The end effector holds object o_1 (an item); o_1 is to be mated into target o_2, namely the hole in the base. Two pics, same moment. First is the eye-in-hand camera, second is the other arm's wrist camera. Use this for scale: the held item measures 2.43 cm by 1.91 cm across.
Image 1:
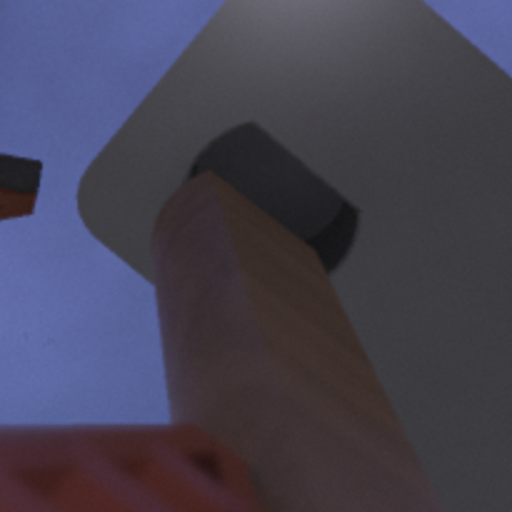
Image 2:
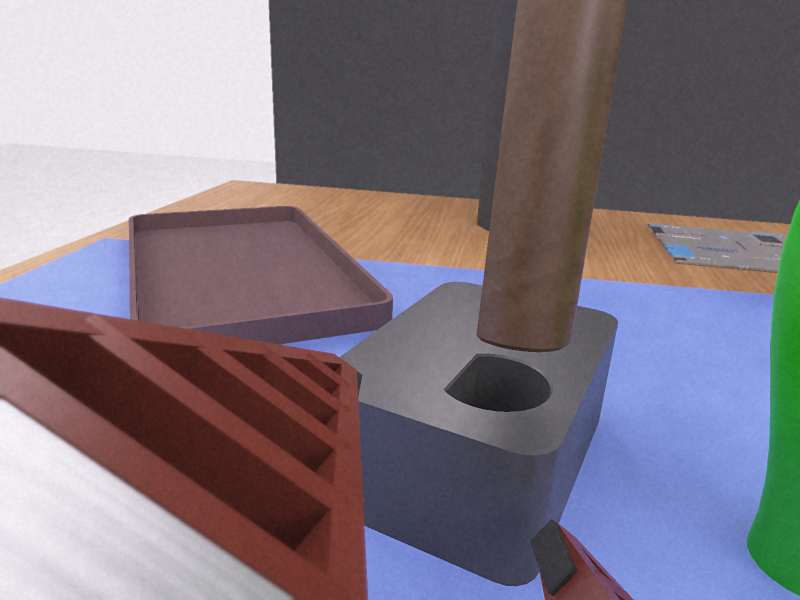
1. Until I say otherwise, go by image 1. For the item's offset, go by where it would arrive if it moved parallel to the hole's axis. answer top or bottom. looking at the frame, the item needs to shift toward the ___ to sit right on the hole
top

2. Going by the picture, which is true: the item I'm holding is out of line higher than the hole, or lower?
lower

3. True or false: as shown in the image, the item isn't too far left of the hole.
False

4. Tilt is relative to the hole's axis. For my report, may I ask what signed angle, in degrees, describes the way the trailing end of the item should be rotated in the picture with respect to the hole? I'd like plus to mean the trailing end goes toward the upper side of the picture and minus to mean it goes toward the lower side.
+5°

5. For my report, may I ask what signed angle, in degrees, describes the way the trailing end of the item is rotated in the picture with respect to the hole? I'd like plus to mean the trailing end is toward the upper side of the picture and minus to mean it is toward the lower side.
-5°

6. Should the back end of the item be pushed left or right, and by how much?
Left, 8°
